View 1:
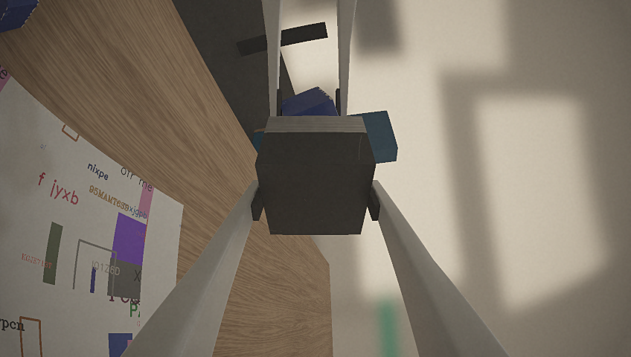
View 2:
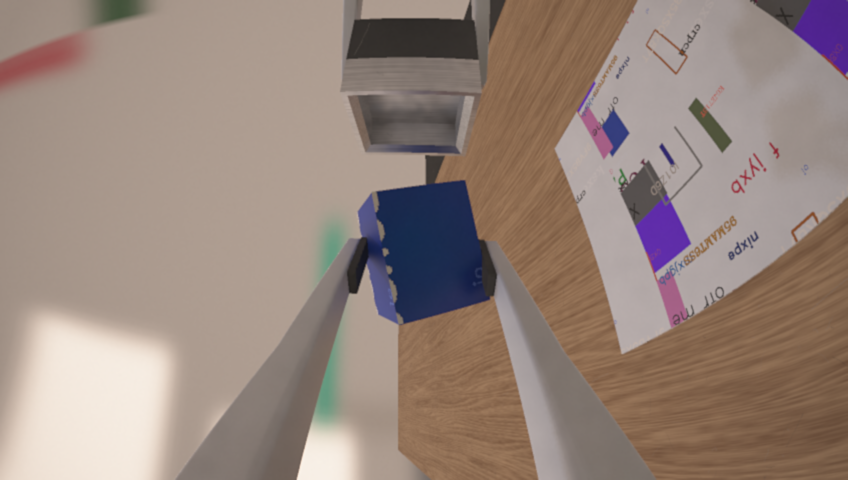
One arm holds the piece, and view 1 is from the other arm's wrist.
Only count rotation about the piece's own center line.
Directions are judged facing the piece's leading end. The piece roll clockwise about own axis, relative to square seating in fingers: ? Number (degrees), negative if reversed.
-19

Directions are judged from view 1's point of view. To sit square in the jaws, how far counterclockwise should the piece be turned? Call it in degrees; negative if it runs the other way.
-19

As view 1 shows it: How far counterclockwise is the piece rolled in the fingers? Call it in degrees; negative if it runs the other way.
+19

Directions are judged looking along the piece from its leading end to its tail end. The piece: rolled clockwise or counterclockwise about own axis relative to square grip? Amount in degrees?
19 deg counterclockwise
